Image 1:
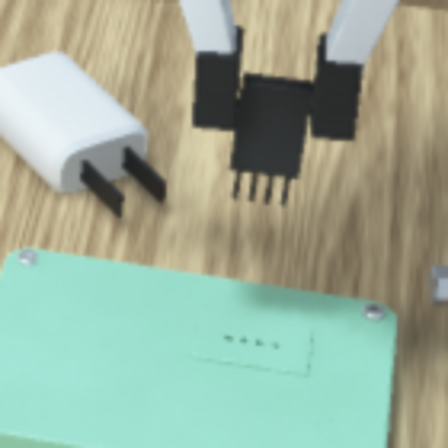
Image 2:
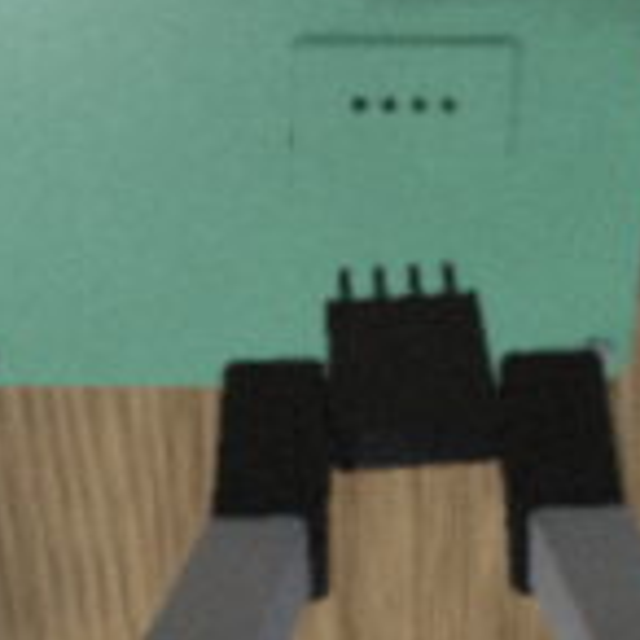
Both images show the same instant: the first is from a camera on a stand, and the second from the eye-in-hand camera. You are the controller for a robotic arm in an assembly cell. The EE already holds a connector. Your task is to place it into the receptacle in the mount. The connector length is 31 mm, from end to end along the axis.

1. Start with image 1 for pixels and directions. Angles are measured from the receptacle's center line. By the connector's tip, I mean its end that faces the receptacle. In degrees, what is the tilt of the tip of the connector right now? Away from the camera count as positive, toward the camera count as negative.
-3°
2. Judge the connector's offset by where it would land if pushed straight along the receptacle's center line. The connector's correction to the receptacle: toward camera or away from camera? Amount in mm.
Toward camera, 1.8 mm.
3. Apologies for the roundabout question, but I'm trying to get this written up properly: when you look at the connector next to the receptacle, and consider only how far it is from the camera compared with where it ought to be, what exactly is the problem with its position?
It's too far from the camera
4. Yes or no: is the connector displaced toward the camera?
No
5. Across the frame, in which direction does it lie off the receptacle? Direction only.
left
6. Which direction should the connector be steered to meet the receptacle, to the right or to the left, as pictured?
It should be steered to the right.
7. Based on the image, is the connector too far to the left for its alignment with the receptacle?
Yes
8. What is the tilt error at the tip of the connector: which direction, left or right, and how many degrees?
Left, 2°
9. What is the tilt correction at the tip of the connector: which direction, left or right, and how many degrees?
Right, 2°
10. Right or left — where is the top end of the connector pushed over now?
It is pushed over to the right.
